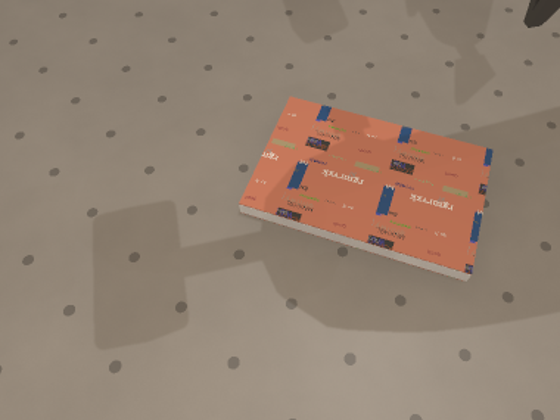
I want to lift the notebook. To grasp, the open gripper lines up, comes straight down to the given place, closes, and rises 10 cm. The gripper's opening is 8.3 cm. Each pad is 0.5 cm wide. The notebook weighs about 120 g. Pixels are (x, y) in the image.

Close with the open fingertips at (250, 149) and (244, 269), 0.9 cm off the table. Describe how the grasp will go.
It slips out as the fingers close.
